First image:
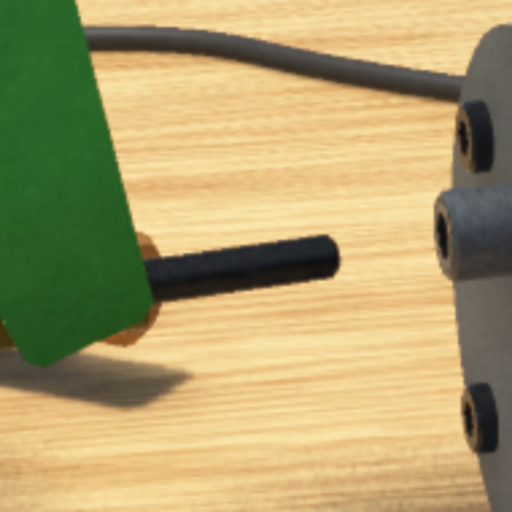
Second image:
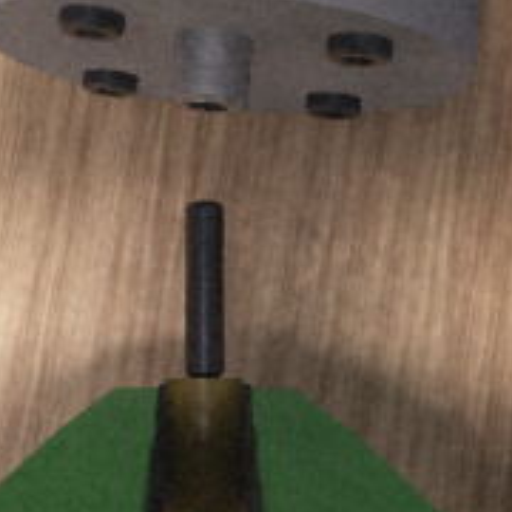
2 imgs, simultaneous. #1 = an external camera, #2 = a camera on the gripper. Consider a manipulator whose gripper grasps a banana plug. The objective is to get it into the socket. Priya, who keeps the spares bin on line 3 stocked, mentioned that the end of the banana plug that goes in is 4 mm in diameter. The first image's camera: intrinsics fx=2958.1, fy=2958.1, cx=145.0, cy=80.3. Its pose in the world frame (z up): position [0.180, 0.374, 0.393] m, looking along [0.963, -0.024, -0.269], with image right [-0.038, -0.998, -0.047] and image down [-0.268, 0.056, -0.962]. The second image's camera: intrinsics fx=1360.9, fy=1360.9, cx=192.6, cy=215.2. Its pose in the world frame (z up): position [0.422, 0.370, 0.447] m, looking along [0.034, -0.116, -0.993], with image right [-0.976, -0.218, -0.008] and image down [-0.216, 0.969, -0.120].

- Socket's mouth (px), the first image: (443, 236)
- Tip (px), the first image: (335, 255)
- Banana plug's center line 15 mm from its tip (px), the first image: (171, 278)
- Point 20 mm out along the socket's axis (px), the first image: (221, 257)
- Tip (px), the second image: (204, 202)
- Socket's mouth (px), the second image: (207, 106)
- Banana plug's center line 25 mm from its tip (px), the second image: (204, 448)
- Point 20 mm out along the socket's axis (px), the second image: (187, 298)
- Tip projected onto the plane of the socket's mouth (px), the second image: (214, 108)
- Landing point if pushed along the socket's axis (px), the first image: (445, 244)
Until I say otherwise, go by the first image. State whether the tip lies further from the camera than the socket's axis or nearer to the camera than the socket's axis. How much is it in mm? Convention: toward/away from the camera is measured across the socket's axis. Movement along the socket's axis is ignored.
Nearer, 0.5 mm
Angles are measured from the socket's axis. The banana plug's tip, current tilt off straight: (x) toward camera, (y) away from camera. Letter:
y
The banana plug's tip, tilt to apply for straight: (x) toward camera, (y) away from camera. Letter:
x
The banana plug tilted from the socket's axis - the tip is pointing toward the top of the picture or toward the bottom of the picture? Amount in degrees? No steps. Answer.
Up, 3°
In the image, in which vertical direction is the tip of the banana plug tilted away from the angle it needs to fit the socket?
Up
